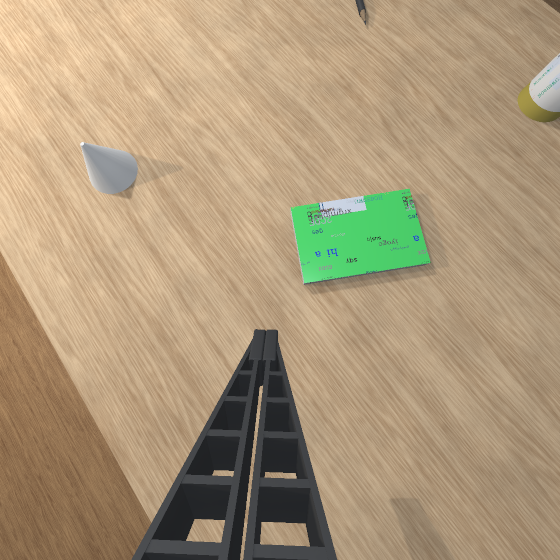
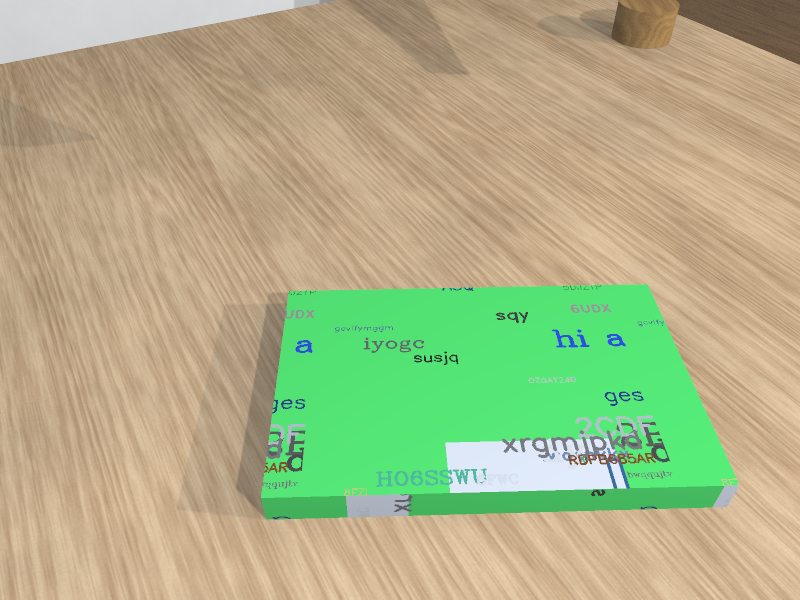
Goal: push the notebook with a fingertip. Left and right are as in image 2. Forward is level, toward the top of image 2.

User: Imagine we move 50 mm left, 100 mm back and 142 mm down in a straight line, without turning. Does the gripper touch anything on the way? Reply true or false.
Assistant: true
